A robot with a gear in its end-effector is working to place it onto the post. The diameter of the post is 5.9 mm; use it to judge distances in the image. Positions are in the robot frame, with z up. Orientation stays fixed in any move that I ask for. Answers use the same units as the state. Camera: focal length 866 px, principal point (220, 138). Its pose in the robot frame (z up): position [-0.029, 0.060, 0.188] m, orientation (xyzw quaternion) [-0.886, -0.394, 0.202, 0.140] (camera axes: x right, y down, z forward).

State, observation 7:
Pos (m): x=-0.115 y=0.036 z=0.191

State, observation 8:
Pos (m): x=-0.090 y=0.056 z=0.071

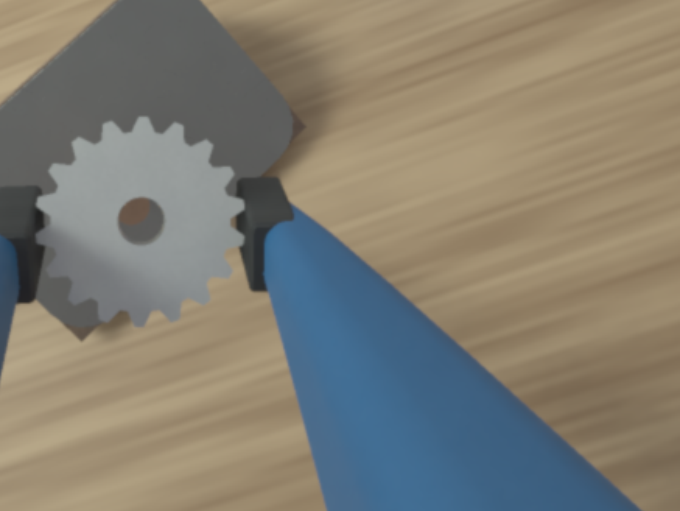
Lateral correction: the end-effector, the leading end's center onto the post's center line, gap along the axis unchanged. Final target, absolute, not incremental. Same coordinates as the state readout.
x=-0.090 y=0.056 z=0.071
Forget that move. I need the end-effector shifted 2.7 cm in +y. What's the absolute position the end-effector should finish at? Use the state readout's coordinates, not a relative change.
x=-0.090 y=0.083 z=0.071
